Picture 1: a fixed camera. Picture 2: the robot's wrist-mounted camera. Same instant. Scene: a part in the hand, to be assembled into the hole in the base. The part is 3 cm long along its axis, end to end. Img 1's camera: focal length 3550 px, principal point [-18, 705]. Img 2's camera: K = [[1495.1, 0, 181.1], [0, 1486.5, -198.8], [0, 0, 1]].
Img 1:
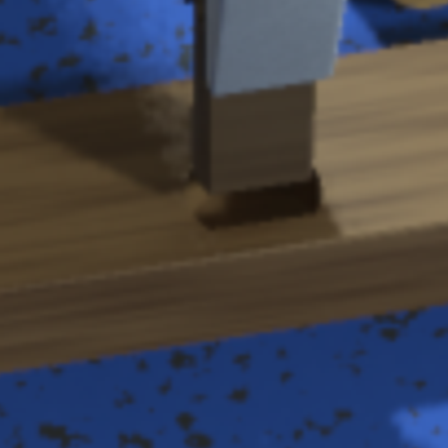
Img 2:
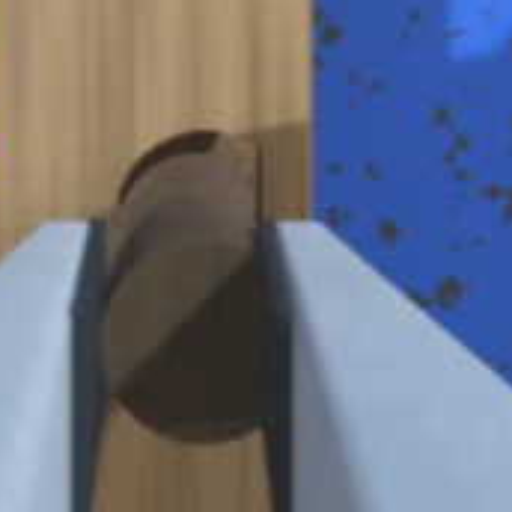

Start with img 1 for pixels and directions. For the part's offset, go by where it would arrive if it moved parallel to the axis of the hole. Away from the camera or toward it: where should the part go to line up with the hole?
Toward it
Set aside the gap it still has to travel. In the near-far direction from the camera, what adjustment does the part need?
Move it nearer the camera.
